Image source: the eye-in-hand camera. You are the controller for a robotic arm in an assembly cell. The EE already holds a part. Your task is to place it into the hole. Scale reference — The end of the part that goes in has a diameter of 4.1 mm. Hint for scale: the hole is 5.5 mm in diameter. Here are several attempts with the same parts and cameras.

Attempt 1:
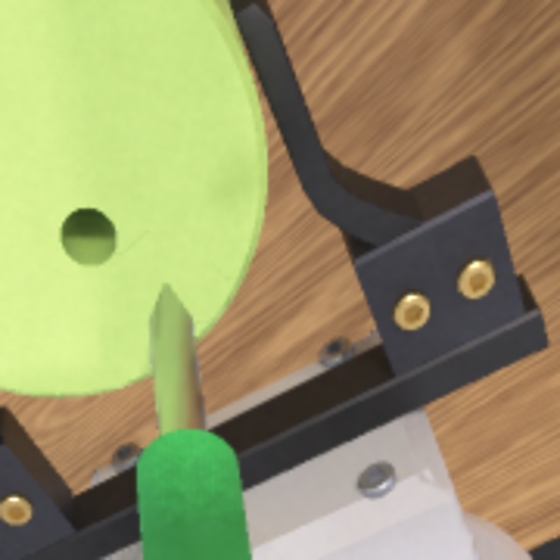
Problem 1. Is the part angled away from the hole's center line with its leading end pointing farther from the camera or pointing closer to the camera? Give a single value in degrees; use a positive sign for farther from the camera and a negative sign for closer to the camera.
-5.7

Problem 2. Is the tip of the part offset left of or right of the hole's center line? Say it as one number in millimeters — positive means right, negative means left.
6.9

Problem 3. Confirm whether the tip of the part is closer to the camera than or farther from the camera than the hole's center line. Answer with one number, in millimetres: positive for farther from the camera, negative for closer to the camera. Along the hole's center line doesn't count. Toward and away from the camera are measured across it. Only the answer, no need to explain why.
0.0
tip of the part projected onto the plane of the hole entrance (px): [159, 234]

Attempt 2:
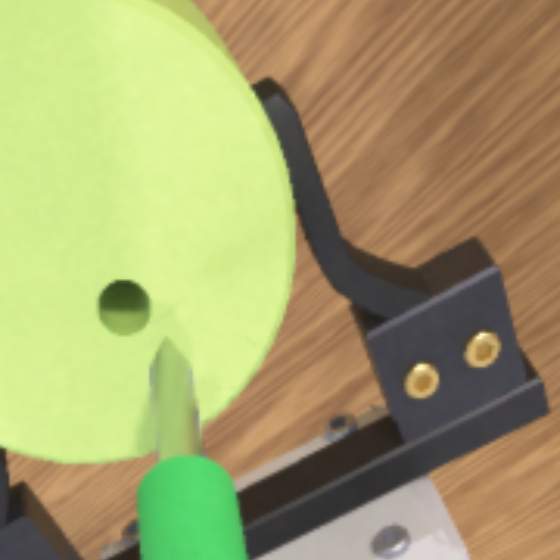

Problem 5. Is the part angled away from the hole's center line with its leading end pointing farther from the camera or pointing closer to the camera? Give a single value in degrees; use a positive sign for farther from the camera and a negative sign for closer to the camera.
-4.5

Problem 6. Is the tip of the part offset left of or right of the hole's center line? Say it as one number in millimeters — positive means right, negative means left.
3.3
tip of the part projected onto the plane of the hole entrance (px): [157, 305]

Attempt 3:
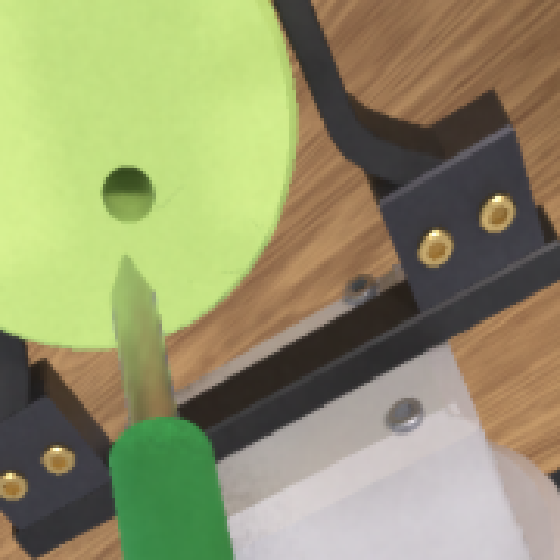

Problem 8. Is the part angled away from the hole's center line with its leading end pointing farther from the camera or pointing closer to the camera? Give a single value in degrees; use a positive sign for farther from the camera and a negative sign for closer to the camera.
-6.2

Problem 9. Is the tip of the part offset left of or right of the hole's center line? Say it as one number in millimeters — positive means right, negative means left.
-1.1

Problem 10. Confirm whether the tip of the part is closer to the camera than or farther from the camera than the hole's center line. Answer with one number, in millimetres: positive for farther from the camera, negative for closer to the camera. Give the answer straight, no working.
-3.8
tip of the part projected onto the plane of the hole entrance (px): [112, 156]

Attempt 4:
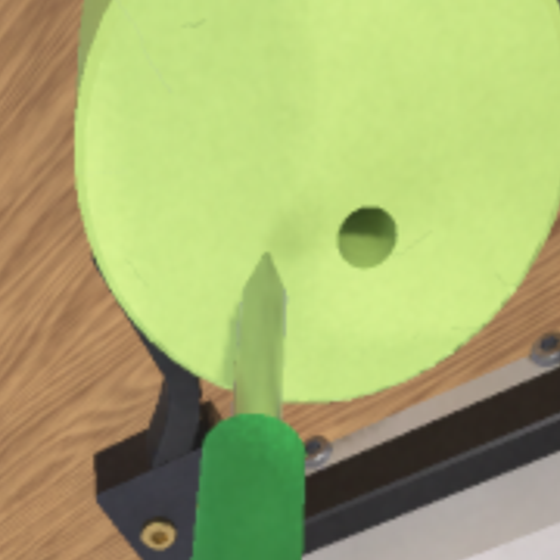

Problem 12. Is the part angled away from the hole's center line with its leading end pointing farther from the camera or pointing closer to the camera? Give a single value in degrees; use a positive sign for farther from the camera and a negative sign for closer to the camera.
-4.6

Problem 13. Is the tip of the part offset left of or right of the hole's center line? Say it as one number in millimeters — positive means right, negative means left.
-9.1
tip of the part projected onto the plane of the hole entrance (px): [266, 251]

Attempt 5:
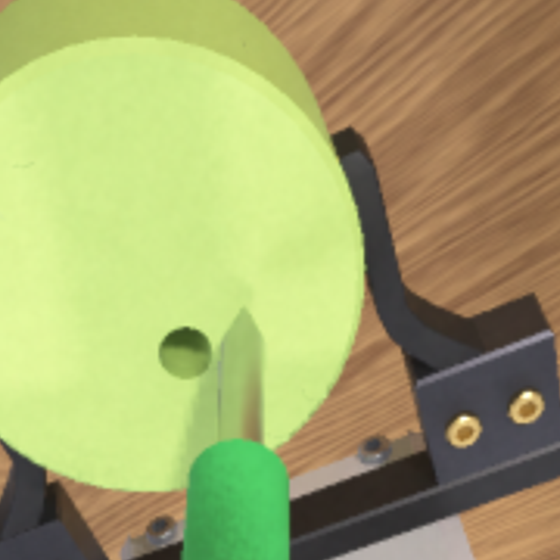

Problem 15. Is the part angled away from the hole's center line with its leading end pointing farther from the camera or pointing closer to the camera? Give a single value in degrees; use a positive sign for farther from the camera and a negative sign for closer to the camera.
-1.9

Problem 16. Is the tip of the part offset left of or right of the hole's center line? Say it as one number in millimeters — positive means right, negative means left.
6.4

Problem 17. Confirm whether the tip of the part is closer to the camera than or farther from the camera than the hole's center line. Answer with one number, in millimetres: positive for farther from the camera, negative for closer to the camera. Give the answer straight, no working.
-5.7
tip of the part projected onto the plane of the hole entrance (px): [239, 285]

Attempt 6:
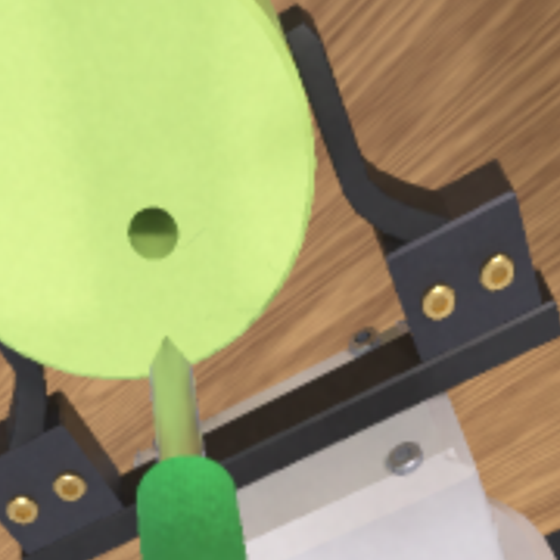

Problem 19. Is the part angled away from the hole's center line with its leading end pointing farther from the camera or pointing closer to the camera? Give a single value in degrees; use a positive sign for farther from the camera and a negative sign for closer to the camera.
0.0

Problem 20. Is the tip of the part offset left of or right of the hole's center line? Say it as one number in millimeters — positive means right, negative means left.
0.0

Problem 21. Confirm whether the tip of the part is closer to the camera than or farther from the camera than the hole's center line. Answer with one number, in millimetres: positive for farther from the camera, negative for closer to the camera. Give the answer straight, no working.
0.0
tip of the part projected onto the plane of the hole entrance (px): [153, 234]

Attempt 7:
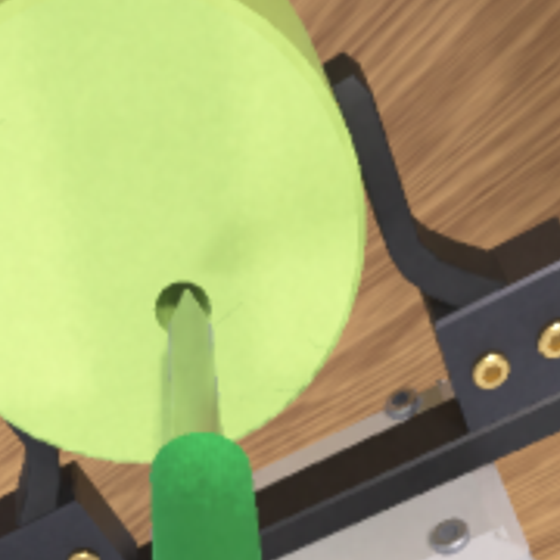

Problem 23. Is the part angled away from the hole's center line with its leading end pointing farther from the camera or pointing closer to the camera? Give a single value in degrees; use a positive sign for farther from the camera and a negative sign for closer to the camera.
-4.7

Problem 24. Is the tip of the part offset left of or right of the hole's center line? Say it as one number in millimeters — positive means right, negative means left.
0.6

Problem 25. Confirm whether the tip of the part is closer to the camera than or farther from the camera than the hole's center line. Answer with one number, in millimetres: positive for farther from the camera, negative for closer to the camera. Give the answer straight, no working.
-2.9
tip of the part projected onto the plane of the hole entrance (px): [184, 278]
